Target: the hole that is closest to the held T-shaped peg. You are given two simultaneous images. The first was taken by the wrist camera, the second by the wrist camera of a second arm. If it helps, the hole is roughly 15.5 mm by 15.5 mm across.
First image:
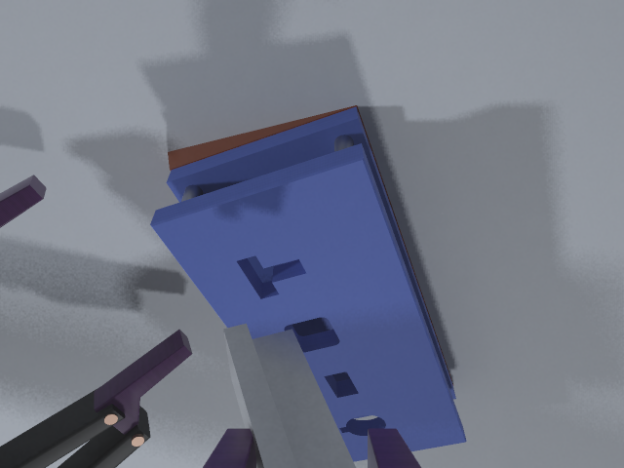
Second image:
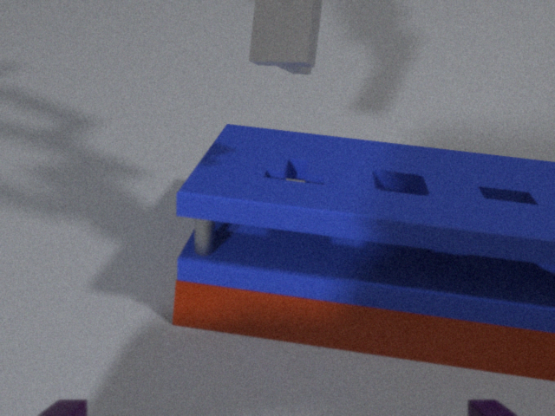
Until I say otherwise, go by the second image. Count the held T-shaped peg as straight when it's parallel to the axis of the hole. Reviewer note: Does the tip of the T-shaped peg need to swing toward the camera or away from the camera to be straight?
The tip needs to swing 21° away from the camera.
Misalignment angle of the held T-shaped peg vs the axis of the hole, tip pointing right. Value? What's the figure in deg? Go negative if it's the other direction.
-1
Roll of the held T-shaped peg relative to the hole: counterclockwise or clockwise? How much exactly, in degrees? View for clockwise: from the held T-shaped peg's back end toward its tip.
Clockwise, 21°
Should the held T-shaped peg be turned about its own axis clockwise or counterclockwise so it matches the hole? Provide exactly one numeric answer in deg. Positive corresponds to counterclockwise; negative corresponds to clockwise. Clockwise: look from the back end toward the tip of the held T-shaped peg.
21
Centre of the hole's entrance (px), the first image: [275, 273]
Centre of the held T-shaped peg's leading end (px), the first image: [260, 345]
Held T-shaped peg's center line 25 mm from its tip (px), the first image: [295, 438]
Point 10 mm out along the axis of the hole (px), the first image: [273, 301]
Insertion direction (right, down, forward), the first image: [0.00, -0.64, 0.76]
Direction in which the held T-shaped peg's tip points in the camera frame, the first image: [-0.33, -0.50, 0.80]
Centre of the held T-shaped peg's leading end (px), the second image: [290, 68]
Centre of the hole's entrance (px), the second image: [296, 169]
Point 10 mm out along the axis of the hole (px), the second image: [299, 133]
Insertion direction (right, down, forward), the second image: [-0.08, 0.89, 0.45]
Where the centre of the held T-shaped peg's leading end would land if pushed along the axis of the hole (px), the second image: [281, 168]
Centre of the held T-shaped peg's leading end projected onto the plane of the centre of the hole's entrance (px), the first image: [268, 263]
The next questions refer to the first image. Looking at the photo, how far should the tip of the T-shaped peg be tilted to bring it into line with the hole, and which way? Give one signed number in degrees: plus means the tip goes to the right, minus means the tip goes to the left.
18°
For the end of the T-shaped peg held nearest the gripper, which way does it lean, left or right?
right
